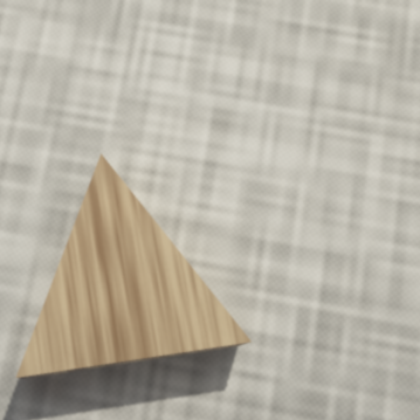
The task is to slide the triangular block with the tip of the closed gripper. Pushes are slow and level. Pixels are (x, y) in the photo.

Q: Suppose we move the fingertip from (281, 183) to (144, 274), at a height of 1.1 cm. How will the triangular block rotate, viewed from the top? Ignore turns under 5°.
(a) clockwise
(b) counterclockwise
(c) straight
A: c
